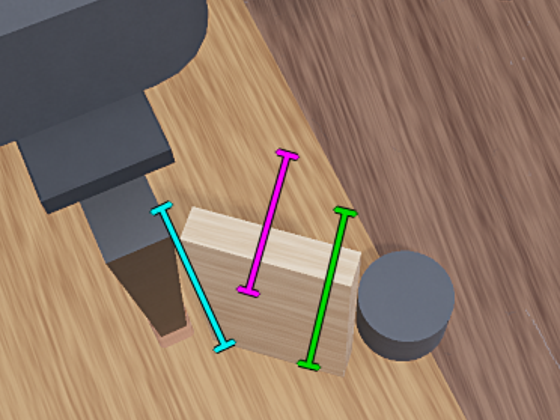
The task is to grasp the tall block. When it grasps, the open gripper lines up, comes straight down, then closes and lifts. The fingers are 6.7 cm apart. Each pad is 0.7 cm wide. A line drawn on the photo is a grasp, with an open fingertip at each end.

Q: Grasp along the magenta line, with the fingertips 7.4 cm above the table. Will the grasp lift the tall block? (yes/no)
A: no
